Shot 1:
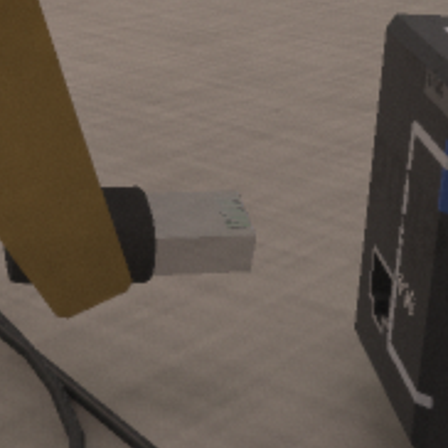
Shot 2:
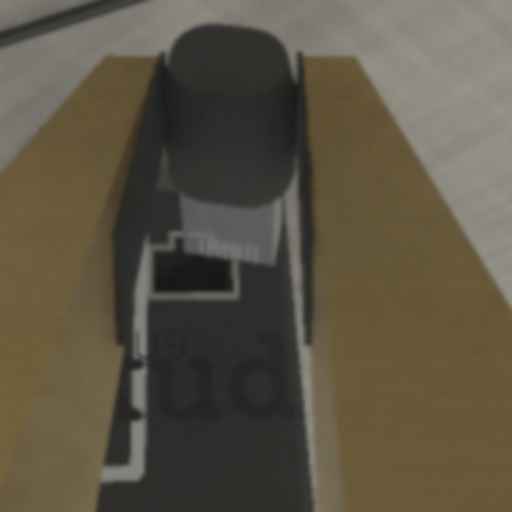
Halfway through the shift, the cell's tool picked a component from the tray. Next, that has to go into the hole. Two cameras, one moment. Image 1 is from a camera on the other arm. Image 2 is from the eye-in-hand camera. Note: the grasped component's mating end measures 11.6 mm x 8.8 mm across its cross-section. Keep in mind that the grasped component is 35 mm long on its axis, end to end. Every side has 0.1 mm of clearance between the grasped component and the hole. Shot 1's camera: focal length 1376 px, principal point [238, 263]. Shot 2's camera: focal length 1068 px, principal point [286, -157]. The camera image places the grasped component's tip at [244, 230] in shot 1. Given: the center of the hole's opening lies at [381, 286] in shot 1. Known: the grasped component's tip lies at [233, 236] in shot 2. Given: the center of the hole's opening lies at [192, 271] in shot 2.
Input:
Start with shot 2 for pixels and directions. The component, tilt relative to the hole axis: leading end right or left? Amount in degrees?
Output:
right, 7°
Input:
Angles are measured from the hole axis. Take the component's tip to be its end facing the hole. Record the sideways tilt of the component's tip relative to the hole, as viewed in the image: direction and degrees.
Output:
Right, 7°
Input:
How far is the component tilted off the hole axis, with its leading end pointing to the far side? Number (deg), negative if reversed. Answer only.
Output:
+1
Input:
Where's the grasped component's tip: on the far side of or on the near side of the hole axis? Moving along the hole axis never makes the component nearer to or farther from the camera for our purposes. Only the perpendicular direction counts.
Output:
near side
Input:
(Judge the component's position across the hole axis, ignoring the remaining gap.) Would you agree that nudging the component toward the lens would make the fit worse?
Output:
Yes
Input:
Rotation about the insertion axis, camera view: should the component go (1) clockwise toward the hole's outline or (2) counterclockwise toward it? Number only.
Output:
2
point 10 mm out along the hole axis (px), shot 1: [316, 286]
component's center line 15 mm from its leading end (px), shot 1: [145, 234]
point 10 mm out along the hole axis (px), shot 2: [199, 232]
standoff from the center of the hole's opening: 20.8 mm
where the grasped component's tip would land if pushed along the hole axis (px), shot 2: [217, 319]
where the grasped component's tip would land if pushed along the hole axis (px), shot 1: [381, 232]
